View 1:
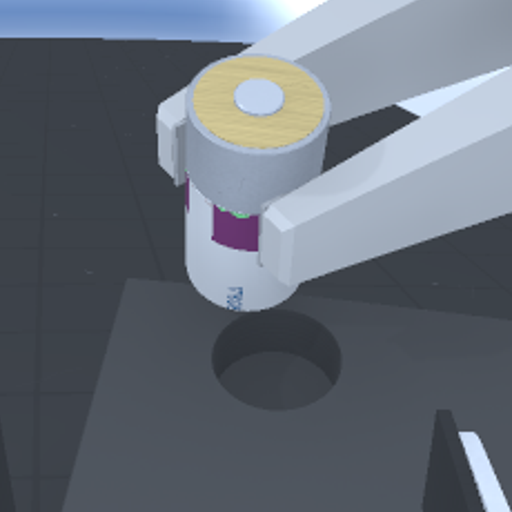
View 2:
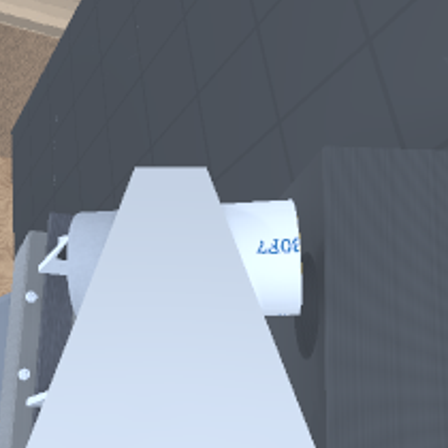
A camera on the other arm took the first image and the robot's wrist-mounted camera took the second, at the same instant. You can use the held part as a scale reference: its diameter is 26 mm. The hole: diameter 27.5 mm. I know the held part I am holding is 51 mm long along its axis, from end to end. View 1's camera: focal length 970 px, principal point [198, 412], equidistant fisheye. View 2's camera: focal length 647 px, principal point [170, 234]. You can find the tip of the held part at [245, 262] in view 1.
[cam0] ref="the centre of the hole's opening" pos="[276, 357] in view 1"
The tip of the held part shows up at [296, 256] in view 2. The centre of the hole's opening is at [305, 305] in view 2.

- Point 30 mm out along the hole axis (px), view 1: [282, 256]
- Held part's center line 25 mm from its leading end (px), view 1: [251, 189]
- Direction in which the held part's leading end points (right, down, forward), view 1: [-0.01, 0.45, 0.89]
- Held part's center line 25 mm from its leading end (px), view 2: [186, 262]
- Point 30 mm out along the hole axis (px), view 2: [188, 302]
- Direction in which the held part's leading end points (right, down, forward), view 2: [0.99, -0.06, -0.11]
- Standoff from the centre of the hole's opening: 0.0067 m
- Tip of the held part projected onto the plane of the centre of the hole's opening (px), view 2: [326, 257]
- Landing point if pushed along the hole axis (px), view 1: [245, 283]
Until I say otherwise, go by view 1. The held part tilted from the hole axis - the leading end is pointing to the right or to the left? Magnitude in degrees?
3 degrees left
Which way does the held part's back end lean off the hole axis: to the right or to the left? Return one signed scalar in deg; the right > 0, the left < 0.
3
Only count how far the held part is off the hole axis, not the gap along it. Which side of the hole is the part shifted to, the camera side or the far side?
The far side, 21.1 mm.
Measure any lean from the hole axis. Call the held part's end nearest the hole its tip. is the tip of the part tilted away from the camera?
yes
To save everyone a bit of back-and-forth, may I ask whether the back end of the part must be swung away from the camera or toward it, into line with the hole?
Away
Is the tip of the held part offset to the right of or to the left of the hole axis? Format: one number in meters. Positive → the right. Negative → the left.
-0.0074
